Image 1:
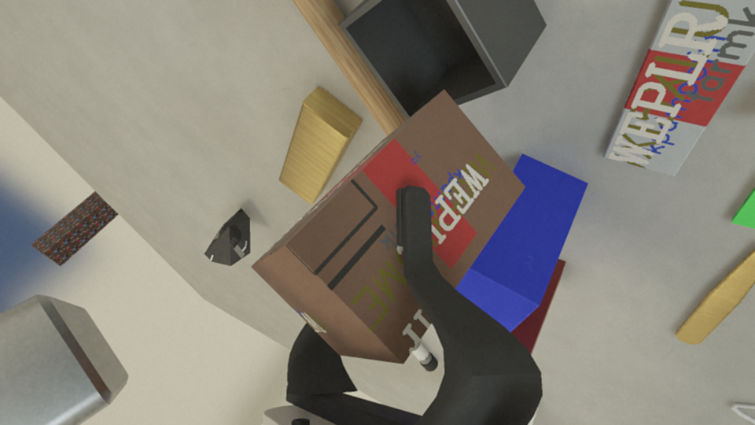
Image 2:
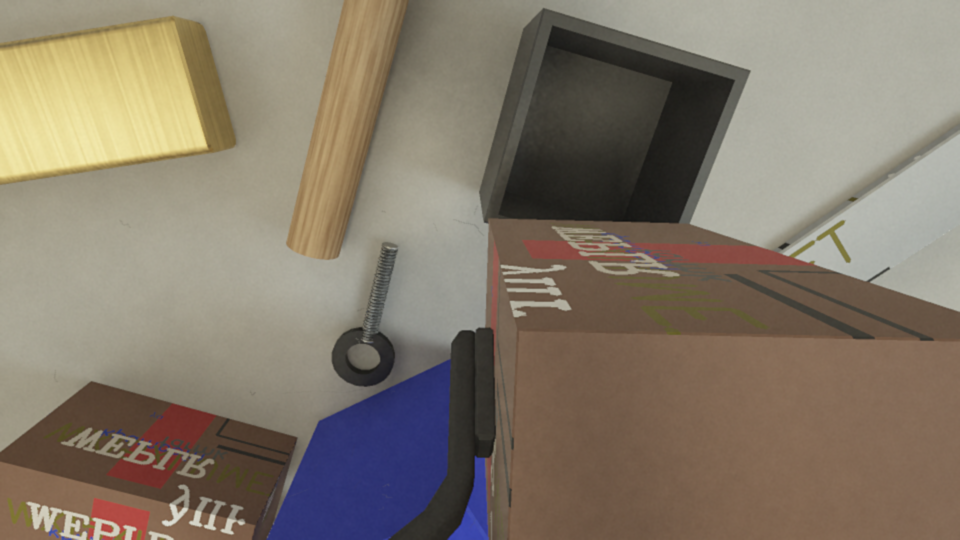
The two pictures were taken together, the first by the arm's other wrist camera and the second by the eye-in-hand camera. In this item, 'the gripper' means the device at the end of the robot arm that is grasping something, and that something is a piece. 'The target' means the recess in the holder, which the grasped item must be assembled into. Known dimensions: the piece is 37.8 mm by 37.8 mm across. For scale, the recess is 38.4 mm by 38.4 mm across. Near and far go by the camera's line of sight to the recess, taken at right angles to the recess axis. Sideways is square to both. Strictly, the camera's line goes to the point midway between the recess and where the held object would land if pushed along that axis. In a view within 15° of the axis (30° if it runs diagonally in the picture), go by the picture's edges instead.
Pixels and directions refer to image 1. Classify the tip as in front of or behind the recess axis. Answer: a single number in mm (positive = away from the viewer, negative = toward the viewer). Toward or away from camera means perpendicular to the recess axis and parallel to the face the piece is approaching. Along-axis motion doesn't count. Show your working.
Image 1: tip at [447, 161], recess at [416, 54]
Image 2: tip at [582, 317], recess at [612, 149]
Let g be the gap along the axis, d the offset away from image 1's camera, and s the offset to the right in image 1
s ≈ 28.8 mm
In image 1 it looks 17.2 mm out along the axis: 0.67 g + 0.74 d - 0.11 s = 17.2
In image 2 it looks 7.9 mm out along the axis: 0.28 g - 0.83 d + 0.48 s = 7.9
Solving: g = 16.4 mm, d = 12.7 mm
Answer: 12.7

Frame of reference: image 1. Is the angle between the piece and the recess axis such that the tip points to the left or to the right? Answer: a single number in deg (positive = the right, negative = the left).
6

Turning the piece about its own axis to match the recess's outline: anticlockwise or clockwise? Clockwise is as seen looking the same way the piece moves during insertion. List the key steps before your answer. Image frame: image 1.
Across its tip, its midline runs from [410, 117] to [483, 202]
Matched to the recess, that would run from [418, 112] to [473, 205]
So it's rolled about 13° anticlockwise
Answer: clockwise

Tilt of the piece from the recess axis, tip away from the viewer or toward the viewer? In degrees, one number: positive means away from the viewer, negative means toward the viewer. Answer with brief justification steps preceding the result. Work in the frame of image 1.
If it were straight, the piece would be seen about 50° from end-on
It's seen about 49° from end-on
Its tail end leans 50 - 49 = 1° toward the viewer, so its tip points away from the viewer
Answer: 1

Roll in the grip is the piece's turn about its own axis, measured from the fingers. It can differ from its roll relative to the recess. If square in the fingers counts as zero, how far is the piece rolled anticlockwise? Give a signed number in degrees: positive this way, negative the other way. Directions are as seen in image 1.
0

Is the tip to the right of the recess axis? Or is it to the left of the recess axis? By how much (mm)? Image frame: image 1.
right, 28.8 mm
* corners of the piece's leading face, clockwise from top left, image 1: [382, 139], [444, 89], [525, 186], [449, 215]
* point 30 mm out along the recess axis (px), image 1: [368, 110]
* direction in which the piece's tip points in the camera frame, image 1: [0.59, -0.64, 0.48]
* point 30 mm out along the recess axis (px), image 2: [663, 169]
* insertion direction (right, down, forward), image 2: [-0.02, -0.32, 0.95]
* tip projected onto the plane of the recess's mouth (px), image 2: [566, 288]
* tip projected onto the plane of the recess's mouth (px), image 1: [467, 129]

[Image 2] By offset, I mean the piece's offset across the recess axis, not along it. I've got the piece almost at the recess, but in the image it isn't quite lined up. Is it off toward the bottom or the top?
bottom

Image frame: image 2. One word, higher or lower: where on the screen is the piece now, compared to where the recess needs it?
lower
